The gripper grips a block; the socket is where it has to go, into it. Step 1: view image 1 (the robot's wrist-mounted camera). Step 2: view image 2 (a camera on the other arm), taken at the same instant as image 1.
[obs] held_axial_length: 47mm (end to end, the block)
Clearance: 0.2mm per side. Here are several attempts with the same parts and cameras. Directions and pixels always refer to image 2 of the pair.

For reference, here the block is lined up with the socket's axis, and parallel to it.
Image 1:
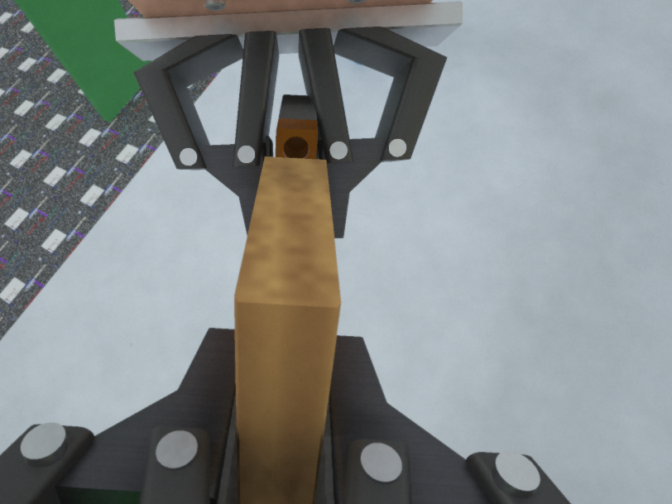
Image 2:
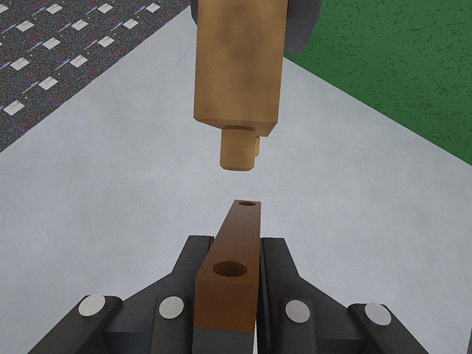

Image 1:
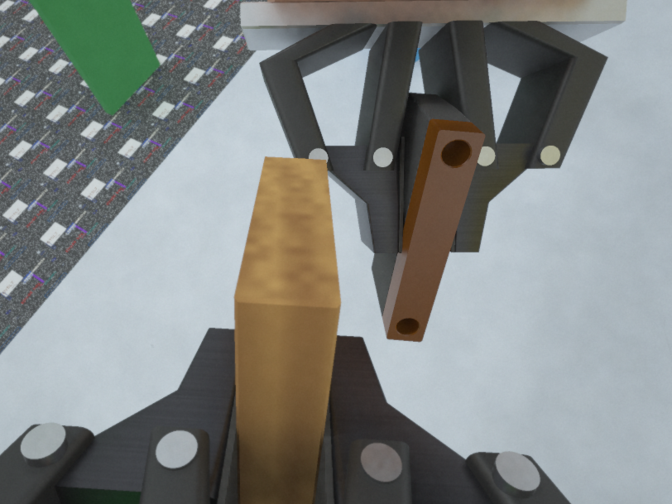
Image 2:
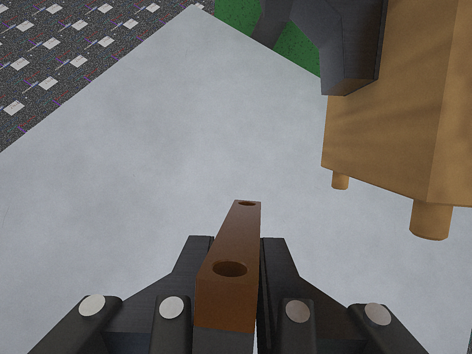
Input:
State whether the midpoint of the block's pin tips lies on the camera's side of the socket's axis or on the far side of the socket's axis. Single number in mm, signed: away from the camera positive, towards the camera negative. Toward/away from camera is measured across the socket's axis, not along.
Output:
11
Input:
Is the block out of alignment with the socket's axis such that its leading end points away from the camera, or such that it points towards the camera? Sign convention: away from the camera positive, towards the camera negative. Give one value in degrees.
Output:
0
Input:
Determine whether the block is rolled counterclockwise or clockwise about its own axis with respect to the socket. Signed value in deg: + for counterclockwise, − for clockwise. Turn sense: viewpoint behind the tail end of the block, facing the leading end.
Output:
2
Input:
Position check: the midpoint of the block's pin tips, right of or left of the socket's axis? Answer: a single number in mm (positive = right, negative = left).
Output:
31
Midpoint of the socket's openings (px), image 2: (241, 224)
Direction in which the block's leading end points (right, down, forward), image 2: [-0.06, 0.99, 0.13]
